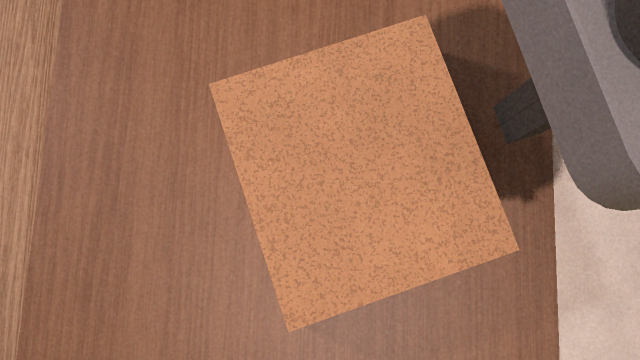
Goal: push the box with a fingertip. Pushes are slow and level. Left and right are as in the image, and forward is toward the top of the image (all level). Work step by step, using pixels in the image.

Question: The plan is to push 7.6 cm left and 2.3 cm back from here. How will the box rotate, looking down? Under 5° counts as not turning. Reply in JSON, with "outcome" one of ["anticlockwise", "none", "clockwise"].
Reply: Center of mass: (357, 170)
Path: (514, 121) to (381, 161)
The line of the push goes through the center of mass.
That leaves almost no lever to turn it.
Answer: {"outcome": "none"}
